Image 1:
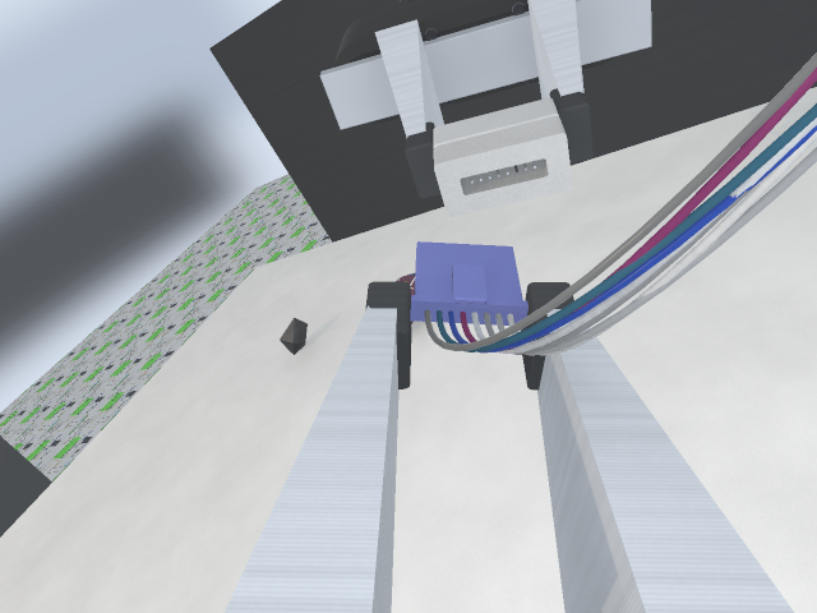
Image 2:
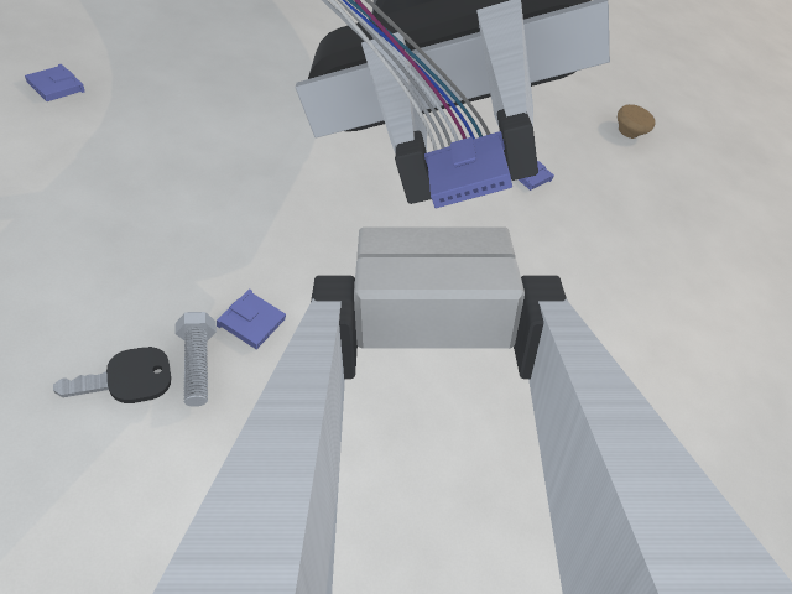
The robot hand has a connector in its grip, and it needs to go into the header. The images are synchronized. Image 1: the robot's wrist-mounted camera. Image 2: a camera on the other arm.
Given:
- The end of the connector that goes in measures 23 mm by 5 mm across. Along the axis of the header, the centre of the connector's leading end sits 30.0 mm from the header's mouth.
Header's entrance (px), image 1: (503, 177)
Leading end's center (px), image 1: (464, 252)
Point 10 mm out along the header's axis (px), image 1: (507, 196)
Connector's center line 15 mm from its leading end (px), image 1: (466, 289)
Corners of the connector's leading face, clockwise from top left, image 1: (416, 240), (513, 245), (510, 262), (415, 258)
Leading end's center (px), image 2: (471, 192)
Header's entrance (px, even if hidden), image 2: (432, 256)
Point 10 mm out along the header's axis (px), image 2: (430, 233)
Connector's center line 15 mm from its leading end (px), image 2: (466, 164)
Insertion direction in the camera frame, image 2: [0.00, 0.66, -0.75]
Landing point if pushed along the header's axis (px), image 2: (483, 256)
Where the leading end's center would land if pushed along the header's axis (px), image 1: (459, 187)

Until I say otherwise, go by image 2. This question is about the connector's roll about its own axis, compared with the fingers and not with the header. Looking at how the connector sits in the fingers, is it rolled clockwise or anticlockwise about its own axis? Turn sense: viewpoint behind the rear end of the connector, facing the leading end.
Clockwise

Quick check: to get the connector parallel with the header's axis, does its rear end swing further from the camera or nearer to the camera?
Further

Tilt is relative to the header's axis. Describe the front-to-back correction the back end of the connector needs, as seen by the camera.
Leaning away from the camera

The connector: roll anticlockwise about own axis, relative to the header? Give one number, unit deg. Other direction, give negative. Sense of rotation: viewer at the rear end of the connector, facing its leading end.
-18

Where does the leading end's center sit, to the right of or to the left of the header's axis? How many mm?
Right, 12.4 mm

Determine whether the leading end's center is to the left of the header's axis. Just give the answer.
No

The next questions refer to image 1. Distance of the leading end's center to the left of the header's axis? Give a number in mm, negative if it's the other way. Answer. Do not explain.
12.5

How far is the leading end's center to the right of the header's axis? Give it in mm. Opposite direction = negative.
-12.5
